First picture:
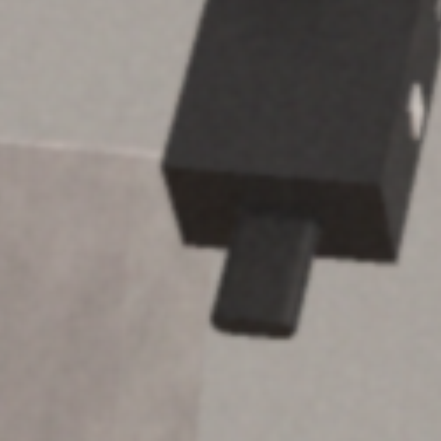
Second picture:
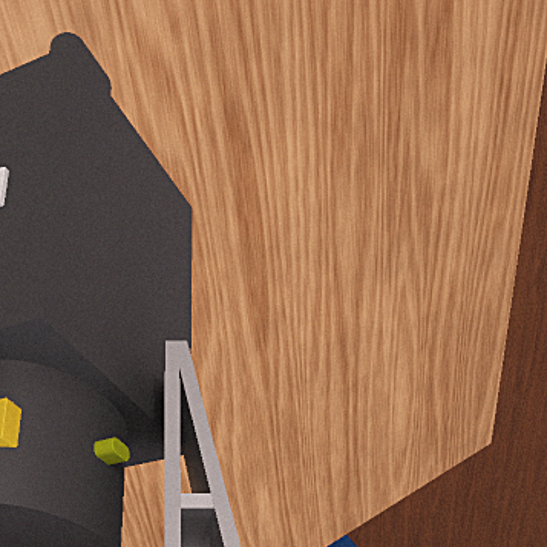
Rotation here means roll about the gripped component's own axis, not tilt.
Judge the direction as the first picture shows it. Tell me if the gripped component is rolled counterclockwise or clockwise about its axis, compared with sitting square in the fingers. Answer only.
clockwise
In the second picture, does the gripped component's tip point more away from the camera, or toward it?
away
